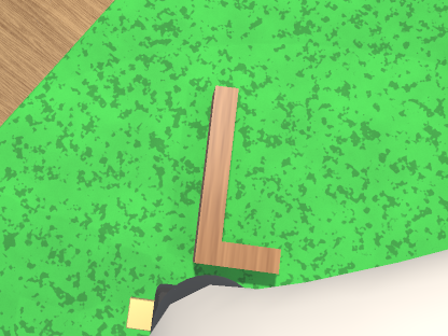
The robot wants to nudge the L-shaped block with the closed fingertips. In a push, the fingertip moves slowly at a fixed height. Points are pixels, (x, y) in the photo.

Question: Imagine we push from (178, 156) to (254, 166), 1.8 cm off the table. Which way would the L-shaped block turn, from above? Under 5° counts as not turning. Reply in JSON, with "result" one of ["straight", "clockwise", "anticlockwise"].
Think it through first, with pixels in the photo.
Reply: In the photo, it goes mostly right.
The center of mass is at (222, 194).
The push's line passes above the center of mass.
Pushing right, above the center of mass, turns it clockwise.
Answer: {"result": "clockwise"}
